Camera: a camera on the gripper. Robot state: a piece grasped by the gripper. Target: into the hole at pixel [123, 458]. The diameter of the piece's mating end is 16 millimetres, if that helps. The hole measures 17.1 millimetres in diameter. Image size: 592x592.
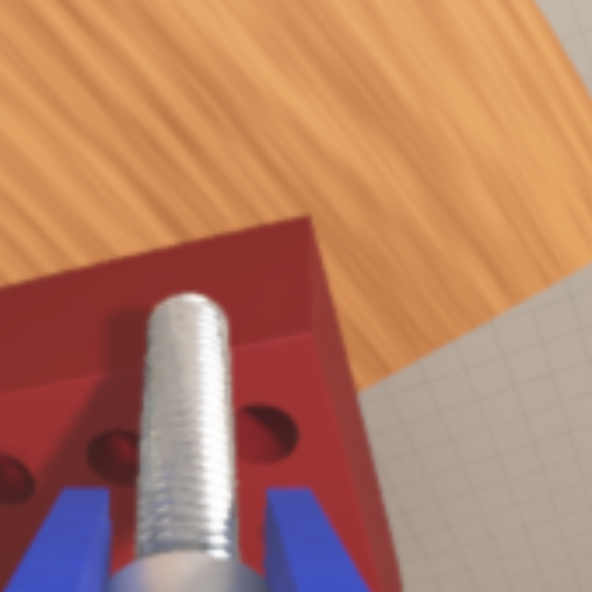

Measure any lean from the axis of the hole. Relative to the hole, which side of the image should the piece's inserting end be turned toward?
Right
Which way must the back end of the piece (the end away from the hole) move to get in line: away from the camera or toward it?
Toward it
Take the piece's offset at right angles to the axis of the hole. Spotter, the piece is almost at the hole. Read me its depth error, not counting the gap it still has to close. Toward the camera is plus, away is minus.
+40 mm
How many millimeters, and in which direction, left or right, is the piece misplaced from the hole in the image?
7 mm, right
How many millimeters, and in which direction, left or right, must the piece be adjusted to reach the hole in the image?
7 mm, left
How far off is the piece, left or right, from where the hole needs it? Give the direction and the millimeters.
7 mm right
